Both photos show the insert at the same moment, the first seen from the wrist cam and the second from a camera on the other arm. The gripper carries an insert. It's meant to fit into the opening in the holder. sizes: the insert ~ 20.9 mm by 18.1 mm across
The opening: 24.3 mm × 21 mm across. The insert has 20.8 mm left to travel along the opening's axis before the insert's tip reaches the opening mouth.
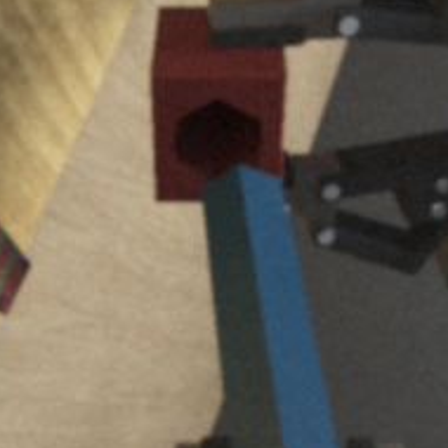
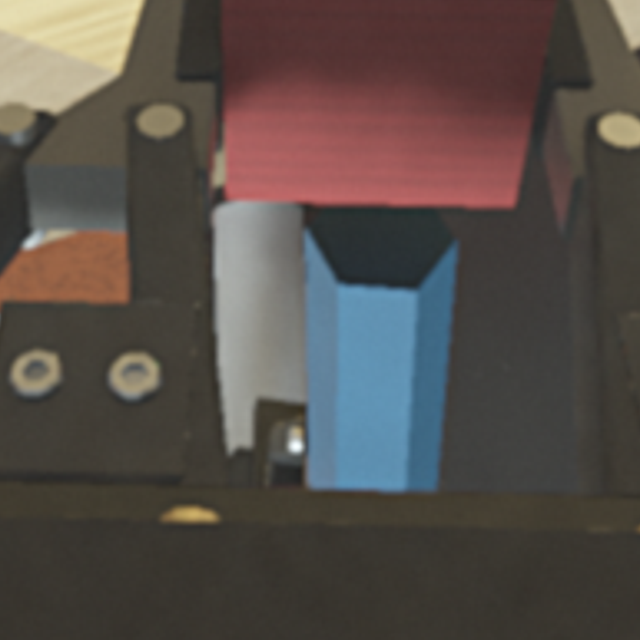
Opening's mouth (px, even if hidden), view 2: (365, 104)
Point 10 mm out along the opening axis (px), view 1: (217, 165)
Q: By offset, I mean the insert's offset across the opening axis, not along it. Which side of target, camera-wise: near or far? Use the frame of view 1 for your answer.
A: Far.
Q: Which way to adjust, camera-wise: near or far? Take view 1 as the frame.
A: Near.
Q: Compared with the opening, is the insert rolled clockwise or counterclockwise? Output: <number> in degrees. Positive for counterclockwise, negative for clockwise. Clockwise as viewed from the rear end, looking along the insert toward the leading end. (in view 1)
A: 5
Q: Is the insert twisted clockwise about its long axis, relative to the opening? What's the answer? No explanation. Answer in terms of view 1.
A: No
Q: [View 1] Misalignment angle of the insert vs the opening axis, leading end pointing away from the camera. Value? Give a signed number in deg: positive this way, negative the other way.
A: -2
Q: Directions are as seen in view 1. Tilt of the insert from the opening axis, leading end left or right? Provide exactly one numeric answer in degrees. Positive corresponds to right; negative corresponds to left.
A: -5
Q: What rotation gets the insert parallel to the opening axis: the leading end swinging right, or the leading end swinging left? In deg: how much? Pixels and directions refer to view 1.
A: Right, 5 degrees
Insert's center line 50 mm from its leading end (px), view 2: (373, 440)
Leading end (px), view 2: (380, 234)
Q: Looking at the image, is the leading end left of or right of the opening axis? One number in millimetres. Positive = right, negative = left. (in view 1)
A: 5.7
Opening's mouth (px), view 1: (217, 143)
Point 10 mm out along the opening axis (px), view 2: (361, 152)
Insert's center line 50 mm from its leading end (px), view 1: (266, 357)
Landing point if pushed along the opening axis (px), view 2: (390, 139)
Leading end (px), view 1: (241, 202)
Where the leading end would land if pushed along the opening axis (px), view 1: (241, 154)
